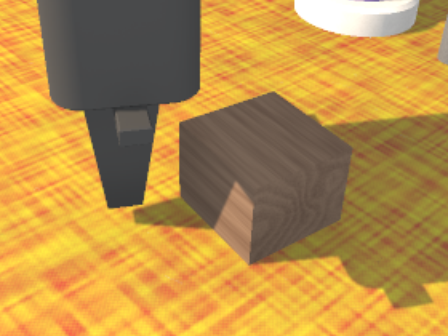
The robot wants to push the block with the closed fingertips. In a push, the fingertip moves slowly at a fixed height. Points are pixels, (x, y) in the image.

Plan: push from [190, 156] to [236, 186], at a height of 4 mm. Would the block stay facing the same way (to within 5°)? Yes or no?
Yes
